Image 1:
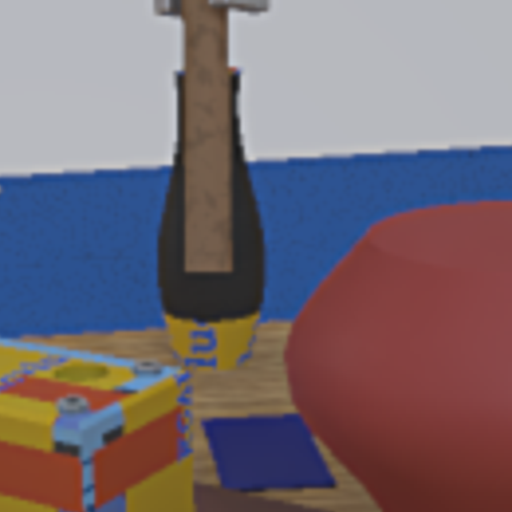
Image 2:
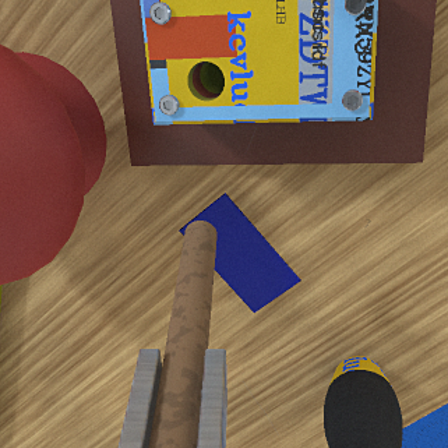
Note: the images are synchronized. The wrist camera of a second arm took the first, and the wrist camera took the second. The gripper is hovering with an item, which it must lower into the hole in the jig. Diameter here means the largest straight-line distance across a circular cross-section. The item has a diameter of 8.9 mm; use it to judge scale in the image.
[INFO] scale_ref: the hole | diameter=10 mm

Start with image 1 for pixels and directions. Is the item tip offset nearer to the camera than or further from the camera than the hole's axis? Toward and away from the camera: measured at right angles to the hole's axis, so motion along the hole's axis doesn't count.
Further
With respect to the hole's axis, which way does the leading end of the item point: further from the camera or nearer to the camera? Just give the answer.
Nearer
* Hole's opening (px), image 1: (81, 372)
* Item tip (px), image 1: (208, 271)
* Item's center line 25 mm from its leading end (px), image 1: (206, 141)
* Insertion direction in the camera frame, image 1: [0.05, 0.95, 0.32]
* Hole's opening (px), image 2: (206, 81)
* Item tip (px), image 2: (200, 234)
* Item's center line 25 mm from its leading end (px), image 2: (193, 291)
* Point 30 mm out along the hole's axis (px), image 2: (178, 96)
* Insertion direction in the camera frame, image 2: [0.13, -0.39, 0.91]
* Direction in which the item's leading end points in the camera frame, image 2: [0.00, -0.57, 0.82]
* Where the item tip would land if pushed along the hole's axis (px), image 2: (207, 222)
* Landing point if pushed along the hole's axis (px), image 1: (209, 319)
